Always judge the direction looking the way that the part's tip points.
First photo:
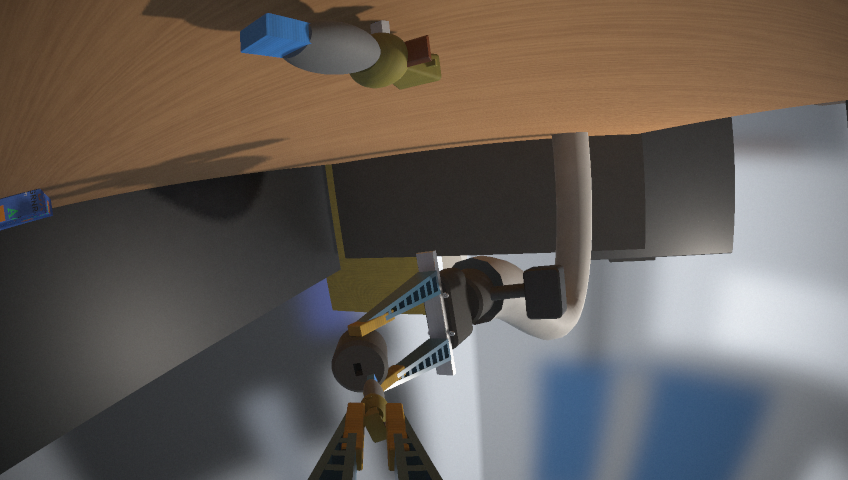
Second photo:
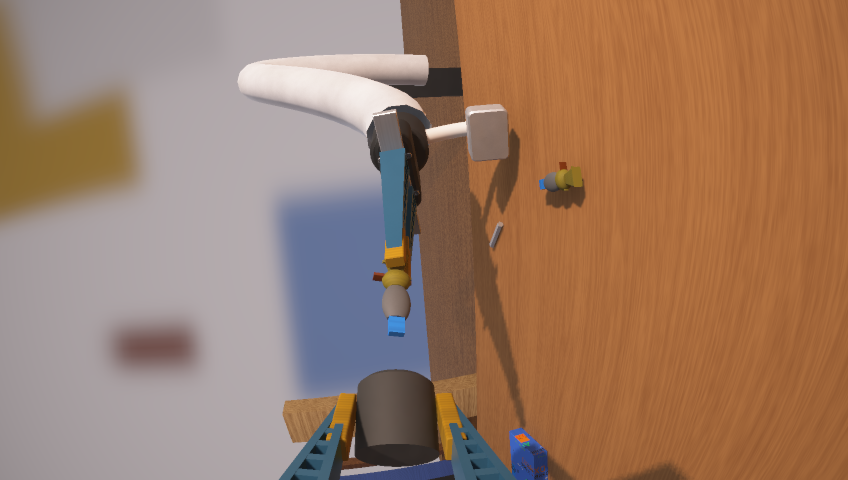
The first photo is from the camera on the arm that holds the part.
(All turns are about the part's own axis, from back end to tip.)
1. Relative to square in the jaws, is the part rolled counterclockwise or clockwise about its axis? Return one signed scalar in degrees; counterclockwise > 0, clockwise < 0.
22
